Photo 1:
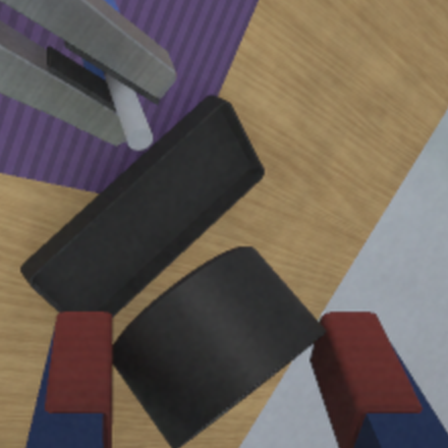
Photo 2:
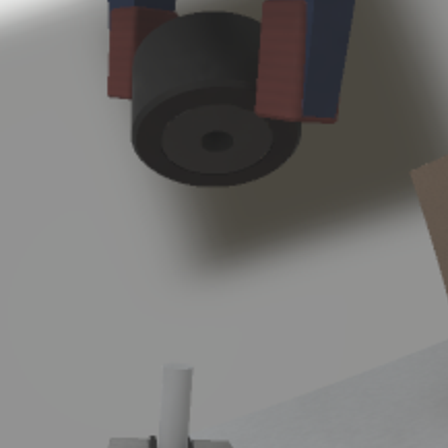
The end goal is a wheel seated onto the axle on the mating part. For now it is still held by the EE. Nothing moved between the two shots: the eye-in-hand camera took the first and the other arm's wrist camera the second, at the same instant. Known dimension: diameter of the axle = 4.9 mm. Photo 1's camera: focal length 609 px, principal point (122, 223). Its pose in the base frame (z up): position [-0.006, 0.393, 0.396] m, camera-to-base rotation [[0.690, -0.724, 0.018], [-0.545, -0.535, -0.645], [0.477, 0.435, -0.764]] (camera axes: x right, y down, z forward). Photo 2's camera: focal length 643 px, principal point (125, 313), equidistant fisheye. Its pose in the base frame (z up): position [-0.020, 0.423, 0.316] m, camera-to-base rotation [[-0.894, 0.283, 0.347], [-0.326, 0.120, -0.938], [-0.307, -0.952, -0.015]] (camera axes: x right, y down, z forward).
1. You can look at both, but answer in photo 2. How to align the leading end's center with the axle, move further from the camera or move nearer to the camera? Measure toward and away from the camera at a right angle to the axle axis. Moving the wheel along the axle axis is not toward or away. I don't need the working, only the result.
nearer
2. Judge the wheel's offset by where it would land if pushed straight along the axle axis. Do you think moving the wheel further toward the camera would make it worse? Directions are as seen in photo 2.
No
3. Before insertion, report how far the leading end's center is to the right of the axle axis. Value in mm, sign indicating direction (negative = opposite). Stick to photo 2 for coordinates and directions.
4.4
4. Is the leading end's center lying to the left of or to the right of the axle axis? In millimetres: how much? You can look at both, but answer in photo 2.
4.4 mm right
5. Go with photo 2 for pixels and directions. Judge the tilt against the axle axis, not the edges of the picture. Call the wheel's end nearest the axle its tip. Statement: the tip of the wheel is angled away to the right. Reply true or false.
true
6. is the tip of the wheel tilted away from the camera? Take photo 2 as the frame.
no
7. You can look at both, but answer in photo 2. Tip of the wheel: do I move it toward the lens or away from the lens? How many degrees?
Away from the lens, 31°
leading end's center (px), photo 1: (180, 302)
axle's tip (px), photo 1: (140, 139)
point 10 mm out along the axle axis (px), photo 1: (152, 172)
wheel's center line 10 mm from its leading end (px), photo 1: (223, 356)
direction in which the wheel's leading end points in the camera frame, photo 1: [-0.58, -0.74, 0.35]
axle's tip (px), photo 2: (177, 365)
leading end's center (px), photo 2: (217, 141)
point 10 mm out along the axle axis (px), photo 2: (181, 303)
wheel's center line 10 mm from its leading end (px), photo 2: (213, 95)
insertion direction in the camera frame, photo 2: [-0.04, 0.99, 0.14]
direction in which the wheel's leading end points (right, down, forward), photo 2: [-0.02, 0.92, -0.40]
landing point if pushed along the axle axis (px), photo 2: (205, 364)
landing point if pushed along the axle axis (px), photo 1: (132, 160)
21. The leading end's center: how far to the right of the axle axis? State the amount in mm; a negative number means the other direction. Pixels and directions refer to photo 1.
-2.7
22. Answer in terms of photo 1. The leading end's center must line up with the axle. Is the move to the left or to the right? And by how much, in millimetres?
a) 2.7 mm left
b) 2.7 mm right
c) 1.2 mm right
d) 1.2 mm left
b
